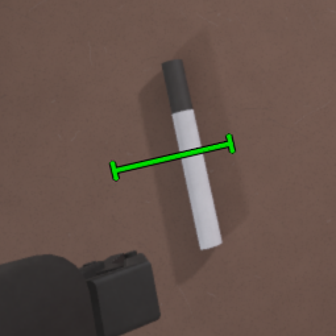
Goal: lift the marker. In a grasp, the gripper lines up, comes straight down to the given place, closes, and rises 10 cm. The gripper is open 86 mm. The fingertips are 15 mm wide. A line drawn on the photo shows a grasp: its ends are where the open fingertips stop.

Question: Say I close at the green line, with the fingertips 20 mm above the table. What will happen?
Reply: The fingers miss it, and close on air.
